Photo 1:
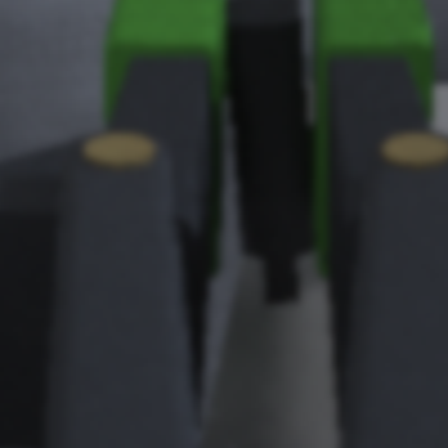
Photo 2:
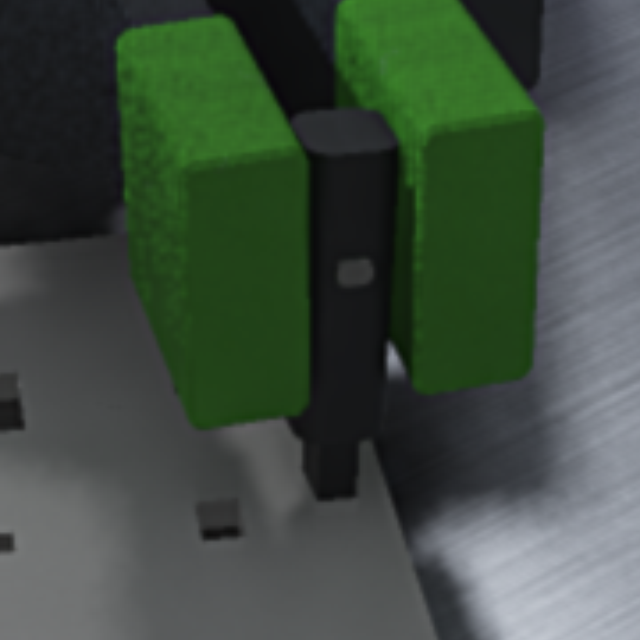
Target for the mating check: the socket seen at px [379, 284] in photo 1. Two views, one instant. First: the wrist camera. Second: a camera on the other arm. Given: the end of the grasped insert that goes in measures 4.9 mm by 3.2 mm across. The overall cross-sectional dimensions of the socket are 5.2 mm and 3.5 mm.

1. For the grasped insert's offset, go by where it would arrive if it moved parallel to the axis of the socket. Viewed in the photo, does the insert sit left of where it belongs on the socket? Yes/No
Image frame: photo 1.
Yes

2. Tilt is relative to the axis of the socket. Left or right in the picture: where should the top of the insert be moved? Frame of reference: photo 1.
Right

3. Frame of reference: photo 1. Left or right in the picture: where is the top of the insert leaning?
Left

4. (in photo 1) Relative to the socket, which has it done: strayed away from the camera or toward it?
toward

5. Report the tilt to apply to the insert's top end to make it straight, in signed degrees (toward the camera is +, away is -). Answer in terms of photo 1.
-4°
